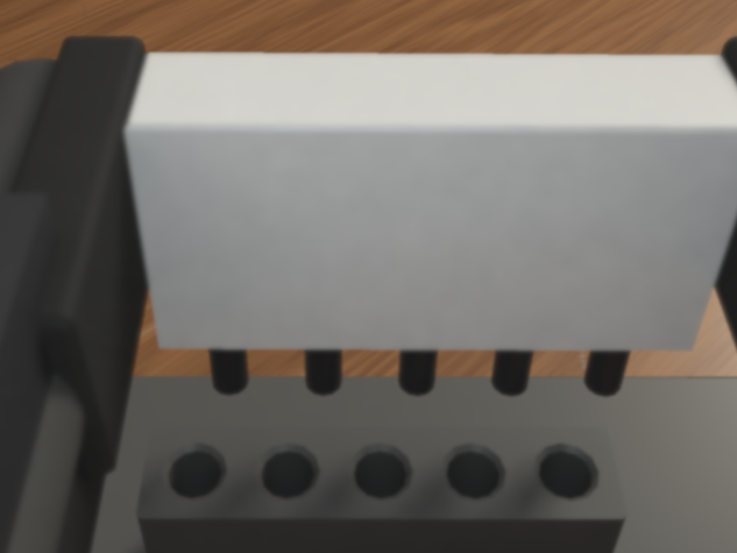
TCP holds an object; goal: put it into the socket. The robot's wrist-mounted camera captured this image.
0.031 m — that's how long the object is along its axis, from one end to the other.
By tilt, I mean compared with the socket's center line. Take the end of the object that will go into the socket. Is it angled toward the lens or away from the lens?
Toward the lens
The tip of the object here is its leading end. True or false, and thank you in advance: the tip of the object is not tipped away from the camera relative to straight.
True
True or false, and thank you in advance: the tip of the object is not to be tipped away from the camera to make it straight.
False
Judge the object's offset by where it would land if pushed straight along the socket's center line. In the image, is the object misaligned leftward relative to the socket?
No
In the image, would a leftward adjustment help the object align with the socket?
Yes
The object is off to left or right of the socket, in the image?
Right
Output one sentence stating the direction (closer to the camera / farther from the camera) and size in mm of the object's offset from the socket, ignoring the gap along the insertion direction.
The object is 5 mm farther from the camera.
